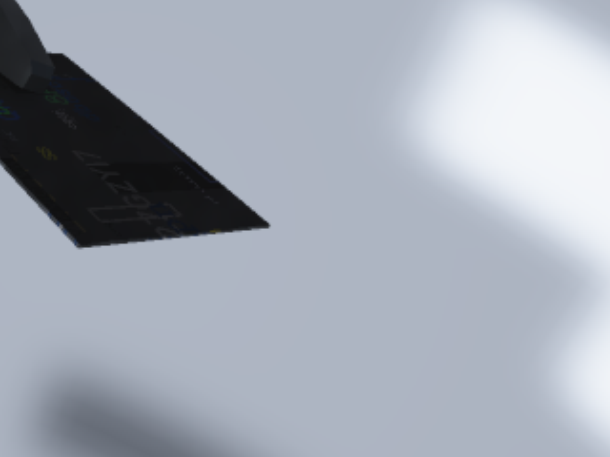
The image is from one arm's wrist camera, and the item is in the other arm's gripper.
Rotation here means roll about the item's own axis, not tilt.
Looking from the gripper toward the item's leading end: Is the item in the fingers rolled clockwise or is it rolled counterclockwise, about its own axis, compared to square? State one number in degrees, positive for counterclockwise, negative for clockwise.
-15
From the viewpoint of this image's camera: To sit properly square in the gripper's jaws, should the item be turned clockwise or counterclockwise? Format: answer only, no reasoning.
Clockwise
